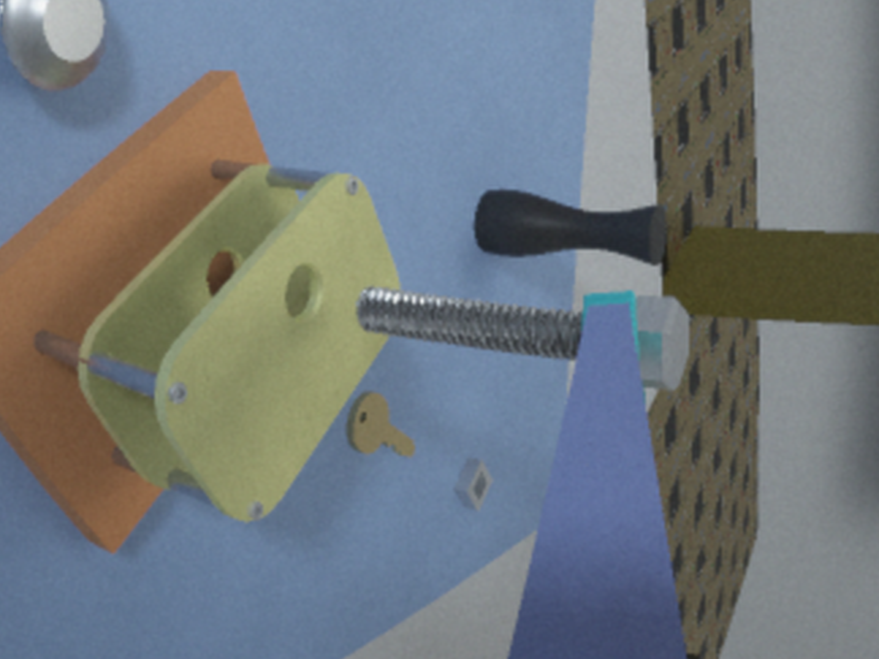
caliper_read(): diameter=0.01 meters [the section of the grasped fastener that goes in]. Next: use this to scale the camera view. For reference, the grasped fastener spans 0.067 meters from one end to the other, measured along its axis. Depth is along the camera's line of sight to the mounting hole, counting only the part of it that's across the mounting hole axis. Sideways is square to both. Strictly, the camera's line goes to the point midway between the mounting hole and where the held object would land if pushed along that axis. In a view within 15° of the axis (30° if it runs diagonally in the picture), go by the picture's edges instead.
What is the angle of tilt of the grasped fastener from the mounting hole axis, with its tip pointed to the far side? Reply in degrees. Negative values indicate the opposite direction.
1
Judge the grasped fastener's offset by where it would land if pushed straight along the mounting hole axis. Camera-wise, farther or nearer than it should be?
Farther
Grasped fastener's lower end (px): (367, 308)
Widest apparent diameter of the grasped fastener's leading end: 45 px
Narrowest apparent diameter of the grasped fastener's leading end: 25 px
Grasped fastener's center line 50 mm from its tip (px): (592, 337)
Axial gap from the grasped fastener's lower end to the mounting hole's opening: 12.3 mm
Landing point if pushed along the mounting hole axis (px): (321, 299)
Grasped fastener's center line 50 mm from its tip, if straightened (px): (592, 342)
